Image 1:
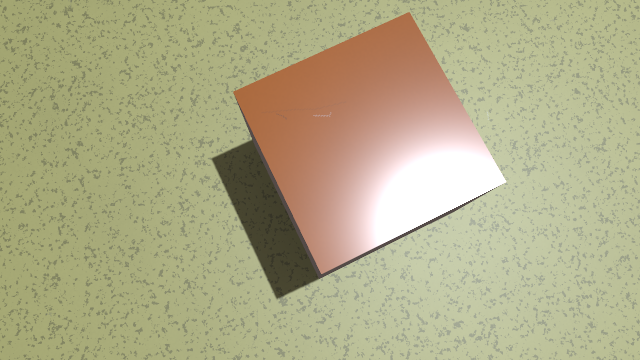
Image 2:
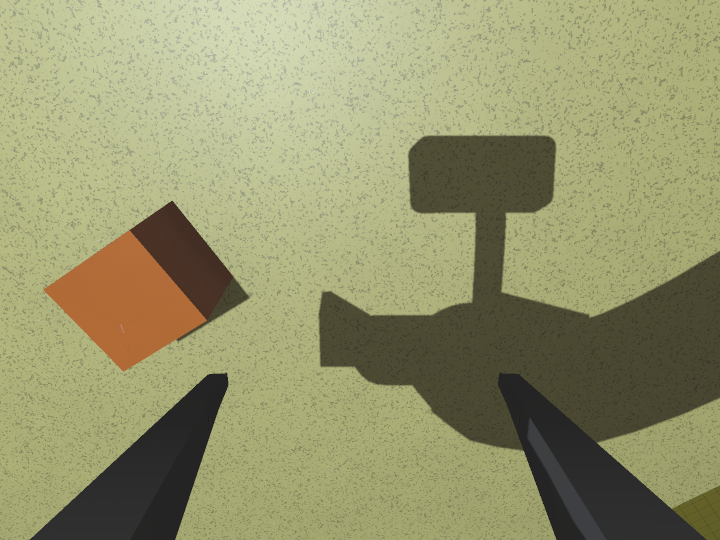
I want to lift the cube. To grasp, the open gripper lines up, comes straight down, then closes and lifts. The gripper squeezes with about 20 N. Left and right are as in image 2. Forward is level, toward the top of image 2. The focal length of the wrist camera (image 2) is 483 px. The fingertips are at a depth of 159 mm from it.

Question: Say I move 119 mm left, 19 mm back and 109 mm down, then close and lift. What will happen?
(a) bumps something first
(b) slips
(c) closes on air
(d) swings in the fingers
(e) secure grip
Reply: e
